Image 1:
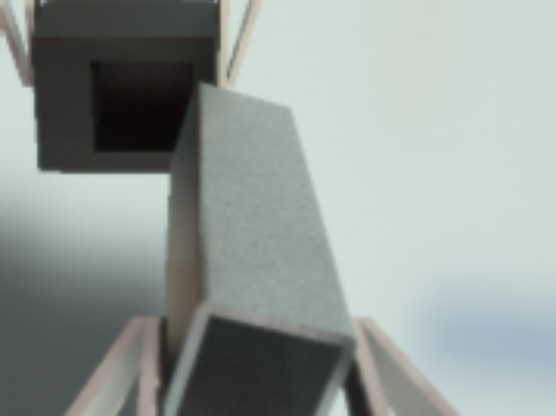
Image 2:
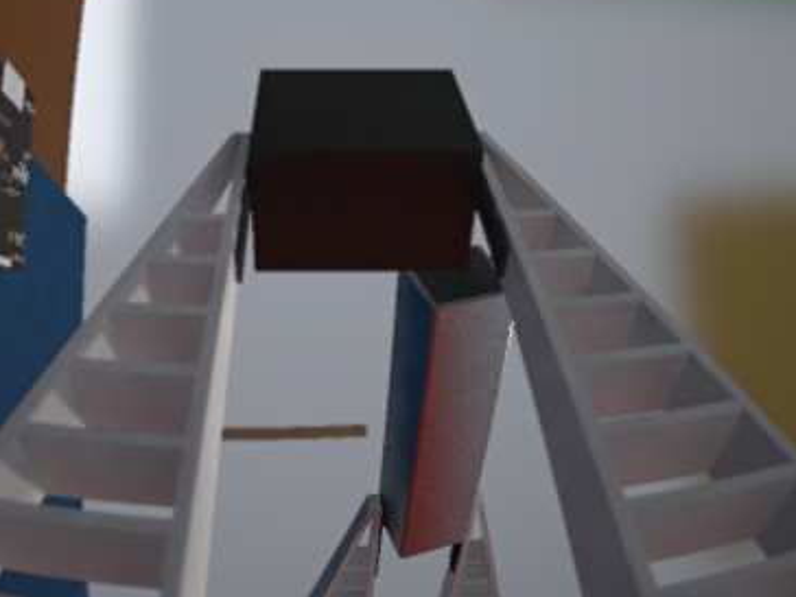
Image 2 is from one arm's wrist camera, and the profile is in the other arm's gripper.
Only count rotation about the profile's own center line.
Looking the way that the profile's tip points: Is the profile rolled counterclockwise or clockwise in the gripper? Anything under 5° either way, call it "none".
clockwise

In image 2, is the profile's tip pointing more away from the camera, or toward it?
toward
